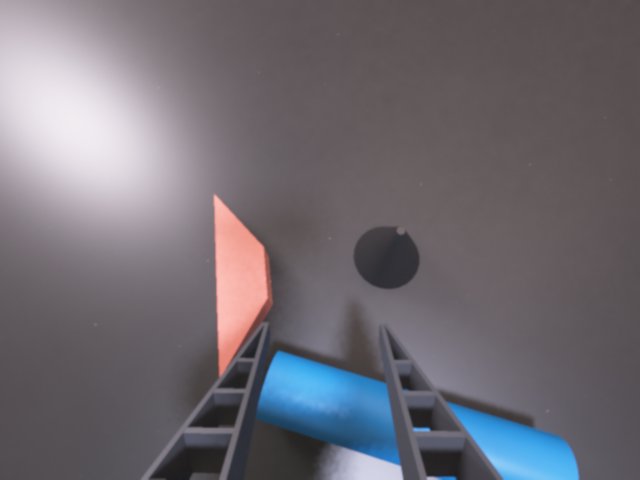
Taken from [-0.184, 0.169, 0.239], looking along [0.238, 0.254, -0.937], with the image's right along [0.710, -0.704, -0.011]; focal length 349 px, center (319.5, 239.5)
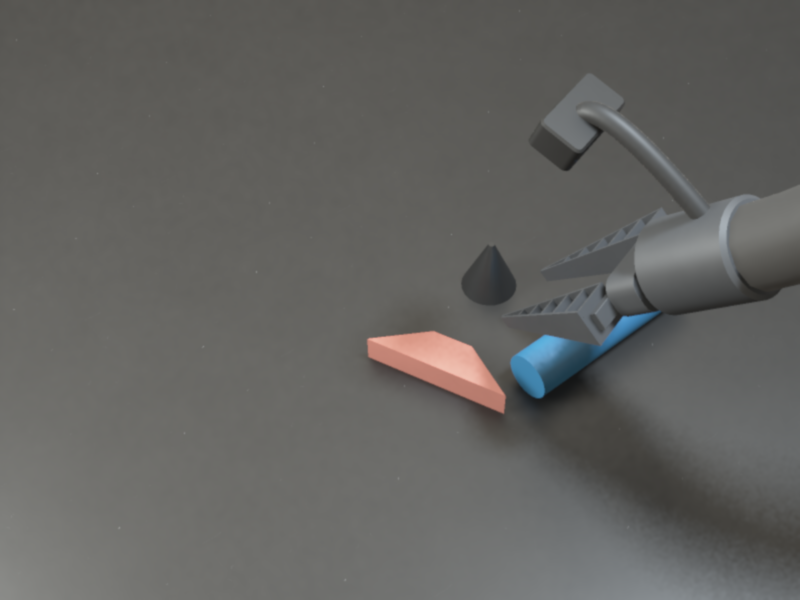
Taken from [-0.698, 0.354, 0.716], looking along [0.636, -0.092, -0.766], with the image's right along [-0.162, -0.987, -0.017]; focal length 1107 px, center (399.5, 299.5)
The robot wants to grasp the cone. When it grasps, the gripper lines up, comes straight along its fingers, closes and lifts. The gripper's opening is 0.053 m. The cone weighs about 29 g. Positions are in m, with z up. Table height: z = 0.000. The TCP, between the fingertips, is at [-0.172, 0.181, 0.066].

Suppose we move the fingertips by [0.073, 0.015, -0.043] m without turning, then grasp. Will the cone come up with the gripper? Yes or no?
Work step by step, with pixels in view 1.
Open fingertips: [346, 241] and [427, 241]
Their height above the table: 0.023 m
Way in: clear.
The fingers overlap it by 0.019 m from their tips.
Width at the pads: 0.029 m
Once gripped, the pads press on it about 25° from head-on.
Weight: about 29 g
Center of mass: [389, 250]
The pads can hold that.
Answer: Yes
